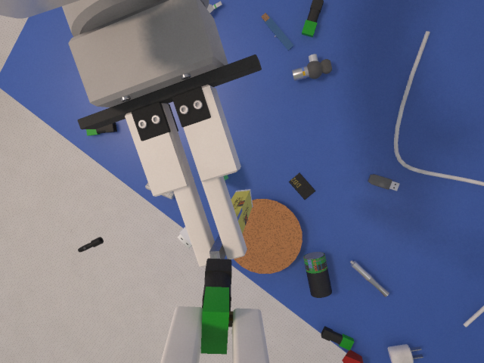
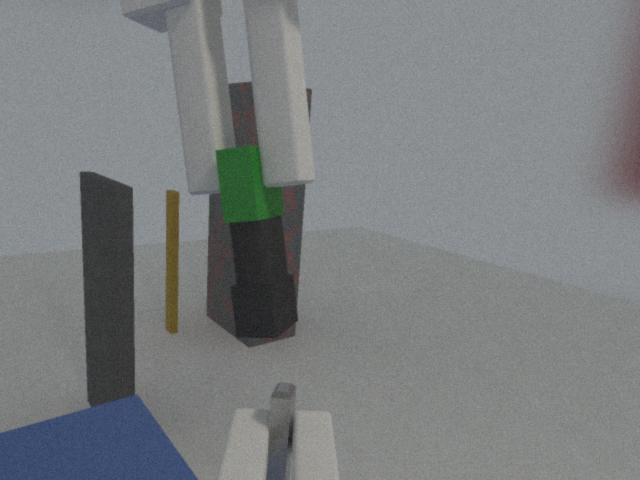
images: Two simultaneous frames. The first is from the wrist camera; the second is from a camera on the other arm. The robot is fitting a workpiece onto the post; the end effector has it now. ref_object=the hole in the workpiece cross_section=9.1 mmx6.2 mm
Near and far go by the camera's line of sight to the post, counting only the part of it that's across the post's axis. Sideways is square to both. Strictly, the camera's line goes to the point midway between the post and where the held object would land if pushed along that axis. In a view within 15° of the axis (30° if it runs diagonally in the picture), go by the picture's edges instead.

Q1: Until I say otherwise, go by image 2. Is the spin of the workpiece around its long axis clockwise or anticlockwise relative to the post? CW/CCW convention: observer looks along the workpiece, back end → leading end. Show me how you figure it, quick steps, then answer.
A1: Across its leading end, its midline runs from (248, 328) to (289, 329)
Matched to the post, that would run from (247, 330) to (290, 327)
So it's rolled about 11° clockwise
So: Clockwise
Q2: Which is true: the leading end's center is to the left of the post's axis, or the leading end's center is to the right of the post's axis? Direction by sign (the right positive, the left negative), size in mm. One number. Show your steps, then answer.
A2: Leading end at (268, 328), post at (284, 386)
Gap along the axis ≈ 15.9 mm
Pushed straight on, it lands at (265, 384)
Its miss has a component of 19.1 px to the left
Scale that way ≈ 3.64 px/mm
Offset = 19.1 / 3.64 = 5.2 mm
So: -5.2
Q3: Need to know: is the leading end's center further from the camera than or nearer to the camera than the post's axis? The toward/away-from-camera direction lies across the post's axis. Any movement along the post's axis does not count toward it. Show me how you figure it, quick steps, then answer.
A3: Image 2: leading end at (268, 328), post at (284, 386)
Image 1: leading end at (218, 272), post at (214, 259)
Let g be the gap along the axis, d the offset away from image 2's camera, and s the offset to the right in image 2
s ≈ -5.2 mm
In image 2 it looks 14.8 mm out along the axis: 0.9 g + 0.43 d + 0.01 s = 14.8
In image 1 it looks 4.5 mm across the axis (right is positive): 0.7 d - 0.72 s = 4.5
Solving: g = 16.0 mm, d = 1.1 mm
So: Further
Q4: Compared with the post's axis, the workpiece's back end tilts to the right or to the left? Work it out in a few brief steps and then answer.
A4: Leading end at (268, 328)
30 mm back along its center line: (256, 219)
If it were straight, that would be at (275, 219)
The difference has a component of 19.5 px to the left
At about 3.81 px/mm, that's 19.5 / 3.81 = 5.1 mm
Its back end leans asin(5.1 / 30) = 10° that way, so its leading end points to the right
So: Left
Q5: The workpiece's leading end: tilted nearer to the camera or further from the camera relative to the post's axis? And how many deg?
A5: 2° nearer
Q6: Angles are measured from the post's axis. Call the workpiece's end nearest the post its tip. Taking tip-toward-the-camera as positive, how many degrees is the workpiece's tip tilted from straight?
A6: 2 degrees
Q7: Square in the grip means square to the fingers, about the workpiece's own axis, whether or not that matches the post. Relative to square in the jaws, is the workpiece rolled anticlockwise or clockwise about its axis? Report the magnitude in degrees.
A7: 0°
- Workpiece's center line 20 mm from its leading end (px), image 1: (217, 293)
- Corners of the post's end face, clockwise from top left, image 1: (211, 254), (216, 254), (218, 264), (213, 264)
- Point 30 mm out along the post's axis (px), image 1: (201, 288)
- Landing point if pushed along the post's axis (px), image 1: (224, 259)
